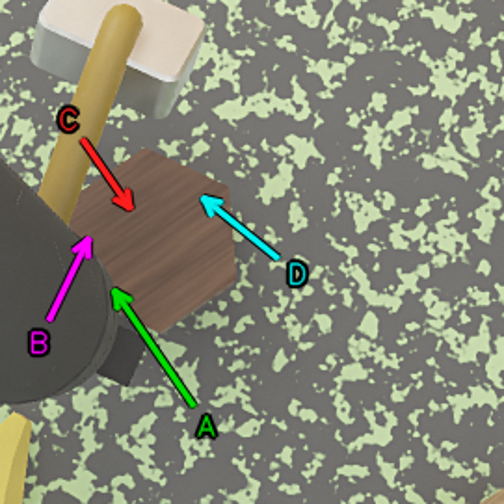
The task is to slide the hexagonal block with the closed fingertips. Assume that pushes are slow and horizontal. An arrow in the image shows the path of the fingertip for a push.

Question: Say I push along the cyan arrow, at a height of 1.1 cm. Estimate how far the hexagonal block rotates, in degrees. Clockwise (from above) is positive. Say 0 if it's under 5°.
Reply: -26
